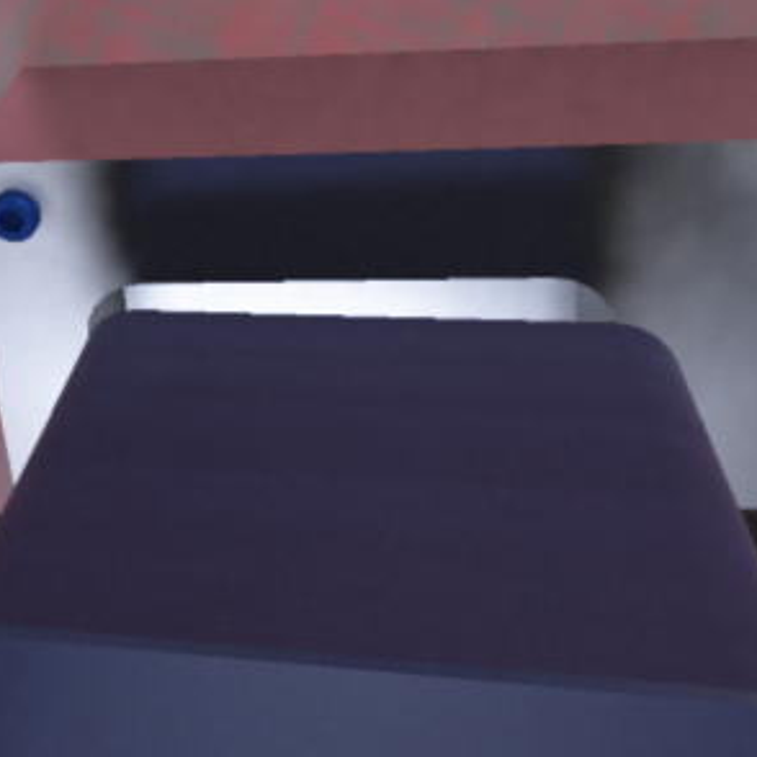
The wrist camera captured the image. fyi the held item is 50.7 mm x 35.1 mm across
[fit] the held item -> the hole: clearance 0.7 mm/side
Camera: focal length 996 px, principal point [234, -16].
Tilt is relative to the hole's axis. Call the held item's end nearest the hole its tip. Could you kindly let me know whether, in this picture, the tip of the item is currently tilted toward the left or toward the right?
The tip is tilted toward the right.
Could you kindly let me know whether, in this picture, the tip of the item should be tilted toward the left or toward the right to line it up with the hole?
The tip should be tilted toward the left.
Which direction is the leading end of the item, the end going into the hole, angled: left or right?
right
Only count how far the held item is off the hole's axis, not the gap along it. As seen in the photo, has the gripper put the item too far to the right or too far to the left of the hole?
It has put it too far to the right.
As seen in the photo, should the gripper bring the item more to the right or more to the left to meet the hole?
It should bring it more to the left.
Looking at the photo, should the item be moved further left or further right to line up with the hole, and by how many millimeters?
Further left, 2.1 mm
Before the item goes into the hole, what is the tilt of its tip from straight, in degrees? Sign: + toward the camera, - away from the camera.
-3°
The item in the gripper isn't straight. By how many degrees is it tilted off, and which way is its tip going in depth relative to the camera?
3°, tip away from the camera
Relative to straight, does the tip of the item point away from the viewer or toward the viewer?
away
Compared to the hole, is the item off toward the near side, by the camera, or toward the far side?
Toward the near side, 5.5 mm.
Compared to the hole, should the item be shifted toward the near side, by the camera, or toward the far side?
Toward the far side, 5.5 mm.
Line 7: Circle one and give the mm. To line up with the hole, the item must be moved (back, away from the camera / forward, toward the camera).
Back, away from the camera, 5.5 mm
